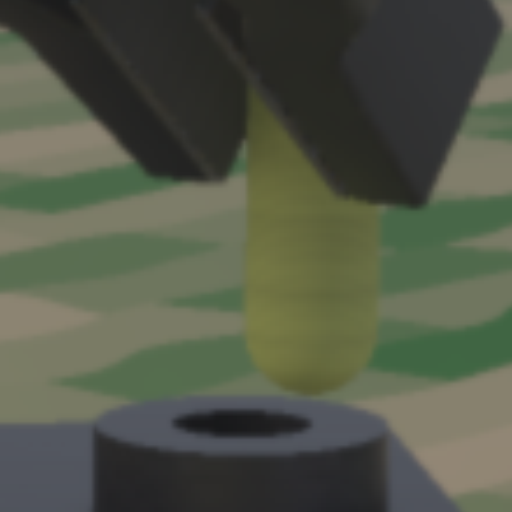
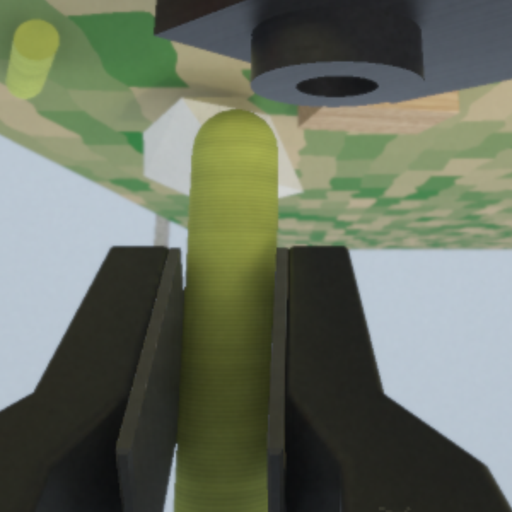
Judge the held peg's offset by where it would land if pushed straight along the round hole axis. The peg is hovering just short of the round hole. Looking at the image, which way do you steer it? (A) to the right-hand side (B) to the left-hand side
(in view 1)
B

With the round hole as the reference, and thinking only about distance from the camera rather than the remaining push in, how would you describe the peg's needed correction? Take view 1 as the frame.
Further from the camera
